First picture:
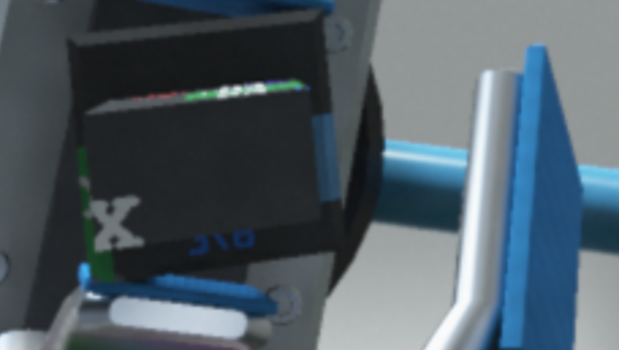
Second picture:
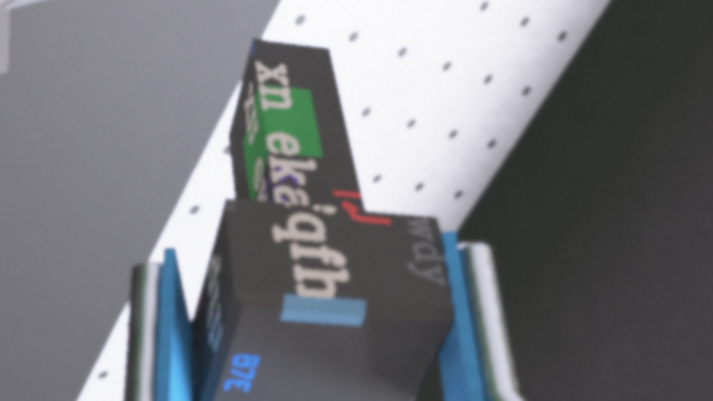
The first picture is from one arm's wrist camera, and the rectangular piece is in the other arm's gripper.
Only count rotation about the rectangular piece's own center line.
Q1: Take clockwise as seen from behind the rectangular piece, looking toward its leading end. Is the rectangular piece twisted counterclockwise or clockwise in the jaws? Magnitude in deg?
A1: clockwise, 16°
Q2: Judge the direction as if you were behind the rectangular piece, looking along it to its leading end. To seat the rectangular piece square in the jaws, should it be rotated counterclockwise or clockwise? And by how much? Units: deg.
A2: counterclockwise, 16°
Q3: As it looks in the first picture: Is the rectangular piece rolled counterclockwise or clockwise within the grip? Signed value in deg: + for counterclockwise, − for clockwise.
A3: 16
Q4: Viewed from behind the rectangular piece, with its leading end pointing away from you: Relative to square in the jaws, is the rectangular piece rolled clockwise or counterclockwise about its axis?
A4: clockwise
